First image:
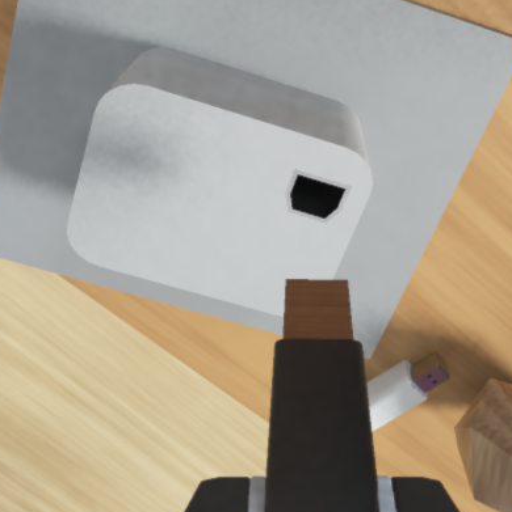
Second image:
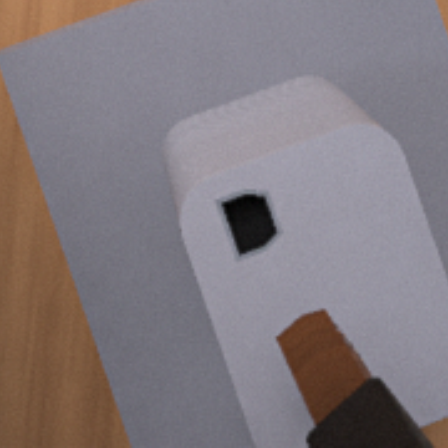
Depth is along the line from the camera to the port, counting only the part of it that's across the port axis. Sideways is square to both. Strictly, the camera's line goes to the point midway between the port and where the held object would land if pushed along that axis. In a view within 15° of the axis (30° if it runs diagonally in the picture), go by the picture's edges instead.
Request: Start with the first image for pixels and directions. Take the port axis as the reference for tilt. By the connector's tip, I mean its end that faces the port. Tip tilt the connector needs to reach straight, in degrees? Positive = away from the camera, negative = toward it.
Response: +2°

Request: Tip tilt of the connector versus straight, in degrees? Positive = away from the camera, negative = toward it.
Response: -2°

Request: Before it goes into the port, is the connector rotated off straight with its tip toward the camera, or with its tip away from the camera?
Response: It's rotated with its tip toward the camera.

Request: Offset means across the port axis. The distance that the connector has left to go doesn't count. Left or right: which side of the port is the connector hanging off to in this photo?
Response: left

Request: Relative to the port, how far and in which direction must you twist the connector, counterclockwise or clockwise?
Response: Twist it 19° clockwise.

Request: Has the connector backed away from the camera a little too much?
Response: Yes

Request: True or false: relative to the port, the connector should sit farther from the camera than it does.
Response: False

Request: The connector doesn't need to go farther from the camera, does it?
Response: No, it doesn't.
